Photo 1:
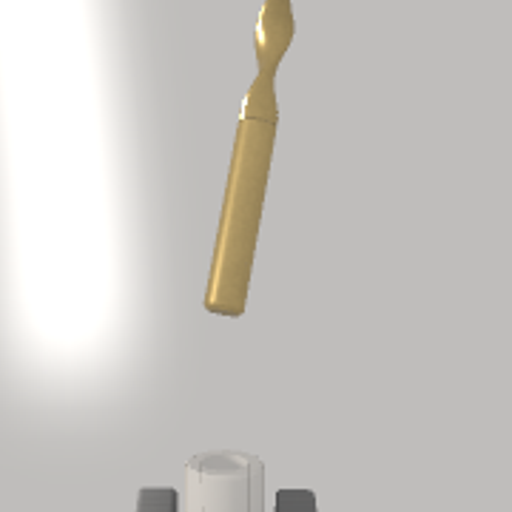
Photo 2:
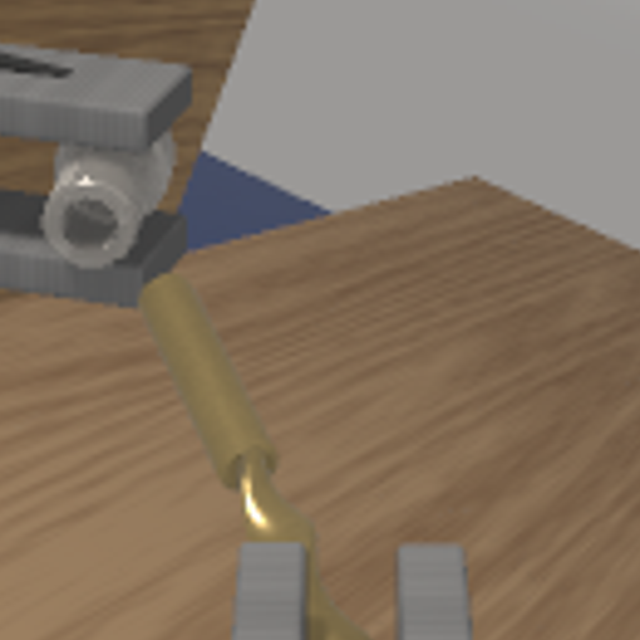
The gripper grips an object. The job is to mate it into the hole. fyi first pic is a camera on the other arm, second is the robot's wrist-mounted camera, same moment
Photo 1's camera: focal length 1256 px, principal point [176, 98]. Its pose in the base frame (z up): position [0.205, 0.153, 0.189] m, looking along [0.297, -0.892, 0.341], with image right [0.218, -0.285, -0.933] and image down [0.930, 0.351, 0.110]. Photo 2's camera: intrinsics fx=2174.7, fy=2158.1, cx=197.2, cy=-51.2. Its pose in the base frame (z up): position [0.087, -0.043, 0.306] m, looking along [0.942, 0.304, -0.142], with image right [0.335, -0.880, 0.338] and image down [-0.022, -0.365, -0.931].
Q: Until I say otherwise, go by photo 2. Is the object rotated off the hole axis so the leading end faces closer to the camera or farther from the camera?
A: Closer
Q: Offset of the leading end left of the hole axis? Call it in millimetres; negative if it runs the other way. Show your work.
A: Leading end at [164, 294], hole at [88, 225]
Gap along the axis ≈ 16.9 mm
Pushed straight in, it lands at [183, 231]
Its miss has a component of 90.9 px right
Scale that way ≈ 9.59 px/mm
Offset = 90.9 / 9.59 = 9.5 mm
Answer: -9.5
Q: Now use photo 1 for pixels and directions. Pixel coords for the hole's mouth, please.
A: [224, 462]
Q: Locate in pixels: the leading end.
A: [223, 312]
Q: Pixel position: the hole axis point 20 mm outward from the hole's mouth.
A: [223, 306]
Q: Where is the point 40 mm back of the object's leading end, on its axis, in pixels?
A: [273, 38]
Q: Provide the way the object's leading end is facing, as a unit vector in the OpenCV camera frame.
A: [-0.19, 0.93, -0.32]
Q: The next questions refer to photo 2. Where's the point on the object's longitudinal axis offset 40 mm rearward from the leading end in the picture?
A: [298, 569]
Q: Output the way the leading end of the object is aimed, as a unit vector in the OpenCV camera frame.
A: [-0.28, -0.42, 0.86]
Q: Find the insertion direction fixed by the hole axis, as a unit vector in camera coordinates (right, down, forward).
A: [0.10, -0.24, 0.97]
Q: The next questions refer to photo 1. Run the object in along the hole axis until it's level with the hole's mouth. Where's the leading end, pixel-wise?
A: [224, 436]
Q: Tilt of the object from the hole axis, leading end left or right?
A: Left
